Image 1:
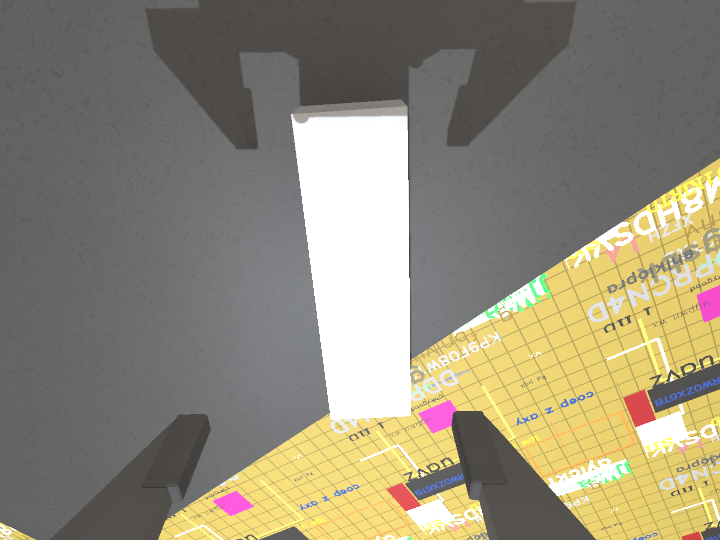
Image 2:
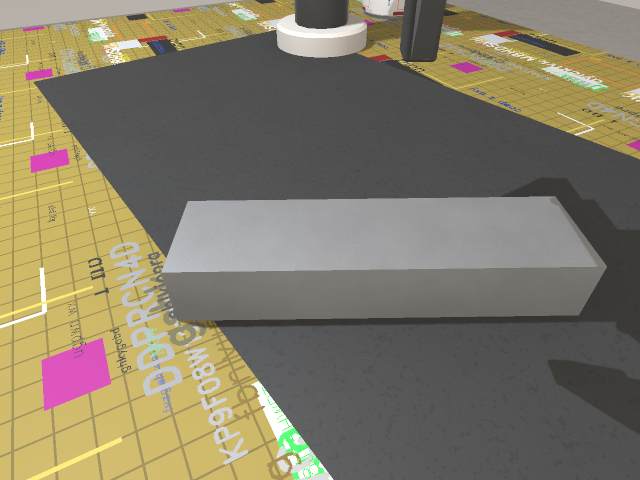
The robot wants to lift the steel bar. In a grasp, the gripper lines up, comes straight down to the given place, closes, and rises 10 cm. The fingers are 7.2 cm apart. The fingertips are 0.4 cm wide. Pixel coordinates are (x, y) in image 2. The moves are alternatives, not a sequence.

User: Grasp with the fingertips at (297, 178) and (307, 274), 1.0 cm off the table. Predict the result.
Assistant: A finger hits the steel bar on the way in.

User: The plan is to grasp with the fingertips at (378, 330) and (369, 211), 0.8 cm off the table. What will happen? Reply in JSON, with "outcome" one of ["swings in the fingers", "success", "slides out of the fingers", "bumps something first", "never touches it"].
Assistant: {"outcome": "success"}

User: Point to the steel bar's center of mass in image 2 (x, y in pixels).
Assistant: (375, 255)

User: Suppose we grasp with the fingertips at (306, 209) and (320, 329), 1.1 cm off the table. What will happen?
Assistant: It swings in the fingers, since they grip too far from its center of mass.

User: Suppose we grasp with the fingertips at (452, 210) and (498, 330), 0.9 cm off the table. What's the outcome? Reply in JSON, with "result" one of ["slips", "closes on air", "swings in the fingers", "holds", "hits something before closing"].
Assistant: {"result": "swings in the fingers"}

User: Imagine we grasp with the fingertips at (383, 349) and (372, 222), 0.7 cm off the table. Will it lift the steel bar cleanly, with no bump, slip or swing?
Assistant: Yes.

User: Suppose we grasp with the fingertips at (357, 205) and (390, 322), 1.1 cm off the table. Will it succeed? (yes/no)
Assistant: yes

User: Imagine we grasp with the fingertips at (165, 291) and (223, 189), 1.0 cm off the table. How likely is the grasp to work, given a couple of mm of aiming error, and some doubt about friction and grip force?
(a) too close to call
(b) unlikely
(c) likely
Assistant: b

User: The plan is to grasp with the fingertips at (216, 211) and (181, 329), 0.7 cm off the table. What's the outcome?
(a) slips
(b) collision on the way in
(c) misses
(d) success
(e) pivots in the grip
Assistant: e

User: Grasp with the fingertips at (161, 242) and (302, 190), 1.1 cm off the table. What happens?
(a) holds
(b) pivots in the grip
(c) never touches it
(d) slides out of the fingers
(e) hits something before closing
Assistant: d
